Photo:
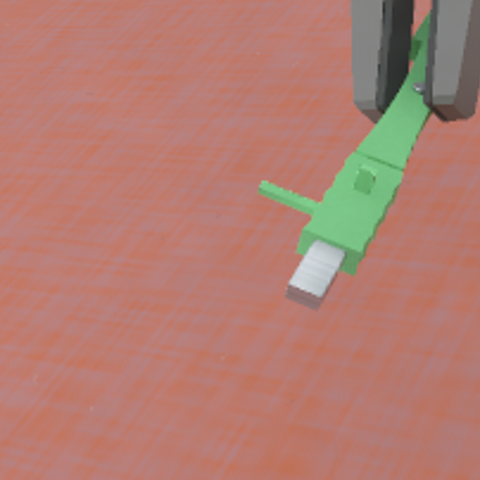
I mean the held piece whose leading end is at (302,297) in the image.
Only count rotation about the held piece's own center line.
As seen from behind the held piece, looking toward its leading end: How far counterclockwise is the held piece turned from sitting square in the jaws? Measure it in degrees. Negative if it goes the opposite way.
29

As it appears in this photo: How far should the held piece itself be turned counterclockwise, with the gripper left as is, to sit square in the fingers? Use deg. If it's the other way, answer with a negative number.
29
